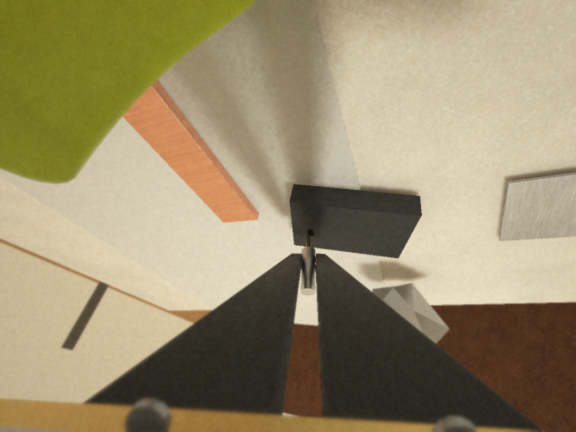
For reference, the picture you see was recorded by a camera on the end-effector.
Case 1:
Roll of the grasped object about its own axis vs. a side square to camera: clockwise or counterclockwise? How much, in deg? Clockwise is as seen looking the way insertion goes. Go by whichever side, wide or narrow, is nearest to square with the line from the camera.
Unclear from this view: probably between 34 degrees clockwise and 8 degrees counterclockwise. I'd look again from closer, or from another side.

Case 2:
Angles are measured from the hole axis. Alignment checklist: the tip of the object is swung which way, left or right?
left

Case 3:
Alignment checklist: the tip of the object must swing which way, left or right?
right

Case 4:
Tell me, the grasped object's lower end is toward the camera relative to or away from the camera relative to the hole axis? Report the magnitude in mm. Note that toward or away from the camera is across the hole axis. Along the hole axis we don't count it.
Away, 1.4 mm

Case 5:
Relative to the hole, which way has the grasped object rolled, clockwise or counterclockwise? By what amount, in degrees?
Unclear from this view: somewhere between 32 degrees clockwise and 10 degrees counterclockwise. A closer look or another angle would help.

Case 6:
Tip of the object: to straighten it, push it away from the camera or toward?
Toward

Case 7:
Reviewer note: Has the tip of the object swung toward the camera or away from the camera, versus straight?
The tip has swung 5° away from the camera.

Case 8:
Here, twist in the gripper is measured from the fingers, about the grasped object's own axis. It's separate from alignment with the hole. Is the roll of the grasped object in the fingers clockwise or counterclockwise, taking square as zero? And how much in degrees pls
Can't tell exactly from this view: somewhere between 18 degrees clockwise and 24 degrees counterclockwise. I'd look again from closer, or from another side.
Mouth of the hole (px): x=310, y=232
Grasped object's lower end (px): x=308, y=237
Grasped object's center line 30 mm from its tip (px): x=308, y=286
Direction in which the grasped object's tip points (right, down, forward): [0.05, -0.78, 0.63]
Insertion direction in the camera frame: [0.18, -0.81, 0.56]
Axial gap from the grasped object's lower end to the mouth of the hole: 2.7 mm
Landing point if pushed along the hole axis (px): x=309, y=233
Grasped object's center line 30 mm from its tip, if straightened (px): x=300, y=287
